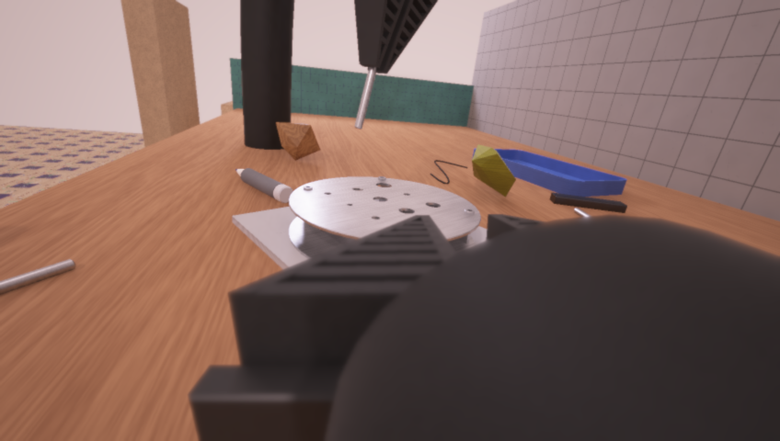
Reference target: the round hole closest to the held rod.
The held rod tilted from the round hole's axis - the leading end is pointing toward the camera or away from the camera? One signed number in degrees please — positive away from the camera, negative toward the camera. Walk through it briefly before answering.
If it were straight, the held rod would be seen about 83° from end-on
It's seen about 97° from end-on
Its rear end leans 97 - 83 = 14° away from the camera, so its leading end points toward the camera
Answer: -14
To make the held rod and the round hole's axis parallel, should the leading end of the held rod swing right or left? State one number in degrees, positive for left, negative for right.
-11
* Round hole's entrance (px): (357, 189)
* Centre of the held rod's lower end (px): (358, 128)
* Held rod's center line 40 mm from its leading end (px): (372, 71)
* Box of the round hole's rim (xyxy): [352, 187, 362, 190]
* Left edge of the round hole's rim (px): (352, 188)
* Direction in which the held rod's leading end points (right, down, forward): [-0.26, 0.96, 0.10]
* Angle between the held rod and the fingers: 0 degrees
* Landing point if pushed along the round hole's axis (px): (354, 188)
